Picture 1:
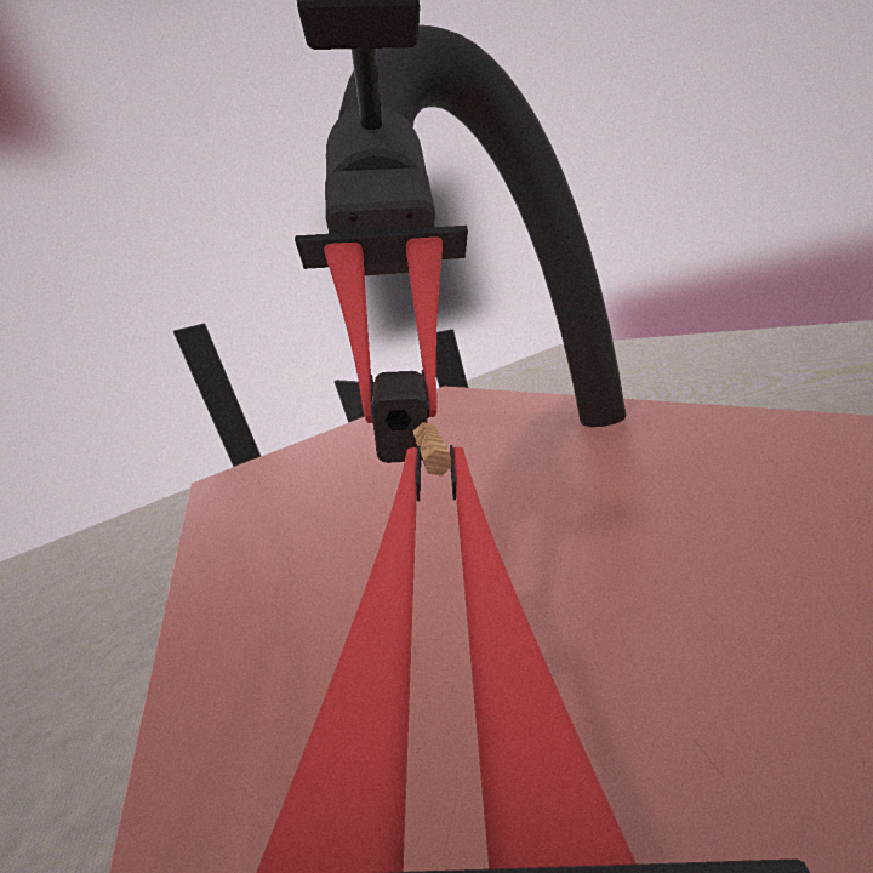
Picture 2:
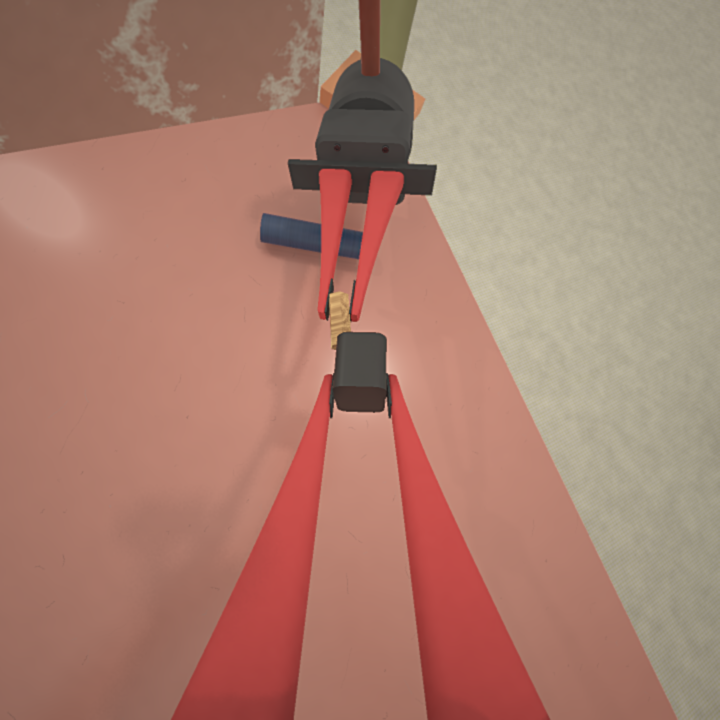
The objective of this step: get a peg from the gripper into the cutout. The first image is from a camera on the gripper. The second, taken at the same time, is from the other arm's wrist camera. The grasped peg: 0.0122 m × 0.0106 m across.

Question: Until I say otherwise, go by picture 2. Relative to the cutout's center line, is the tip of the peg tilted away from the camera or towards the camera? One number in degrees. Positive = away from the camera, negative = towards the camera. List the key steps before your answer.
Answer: Tip at (341, 347)
30 mm back along its center line: (338, 298)
If it were straight, that would be at (345, 302)
The difference has a component of 4.7 px towards the camera
At about 1.06 px/mm, that's 4.7 / 1.06 = 4.4 mm
Its back end leans asin(4.4 / 30) = 8° that way, so its tip points away from the camera
=> 8
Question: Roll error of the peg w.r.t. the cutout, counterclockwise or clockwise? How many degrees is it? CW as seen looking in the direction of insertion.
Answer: 19° clockwise
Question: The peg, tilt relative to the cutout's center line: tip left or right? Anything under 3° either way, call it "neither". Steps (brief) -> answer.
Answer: Tip at (341, 347)
30 mm back along its center line: (338, 298)
If it were straight, that would be at (345, 302)
The difference has a component of 6.4 px left
At about 1.72 px/mm, that's 6.4 / 1.72 = 3.7 mm
Its back end leans asin(3.7 / 30) = 7° that way, so its tip points right
=> right
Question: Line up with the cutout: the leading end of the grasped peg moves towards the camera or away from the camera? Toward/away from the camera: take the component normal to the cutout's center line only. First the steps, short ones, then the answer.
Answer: Picture 2: tip at (341, 347), cutout at (363, 342)
Picture 1: tip at (425, 433), cutout at (398, 420)
Let g be the gap along the axis, d the offset away from picture 2's camera, and s the offset to the right in picture 2
s ≈ -11.7 mm
In picture 2 it looks -2.8 mm out along the axis: 0.86 g - 0.5 d - 0.02 s = -2.8
In picture 1 it looks 6.3 mm out along the axis: 0.5 g + 0.86 d + 0.13 s = 6.3
Solving: g = 1.3 mm, d = 8.3 mm
=> towards
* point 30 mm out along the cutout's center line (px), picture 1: (398, 458)
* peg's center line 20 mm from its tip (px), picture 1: (433, 451)
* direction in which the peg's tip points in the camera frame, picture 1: [-0.19, -0.36, 0.91]
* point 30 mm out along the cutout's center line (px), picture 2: (365, 296)
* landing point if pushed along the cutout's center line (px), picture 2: (341, 349)
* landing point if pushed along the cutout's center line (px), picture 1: (425, 432)
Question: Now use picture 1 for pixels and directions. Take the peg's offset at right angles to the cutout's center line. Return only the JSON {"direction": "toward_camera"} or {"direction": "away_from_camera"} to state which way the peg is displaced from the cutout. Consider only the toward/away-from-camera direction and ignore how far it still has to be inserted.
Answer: {"direction": "away_from_camera"}
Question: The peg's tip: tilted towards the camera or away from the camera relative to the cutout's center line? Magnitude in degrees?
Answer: 9° away
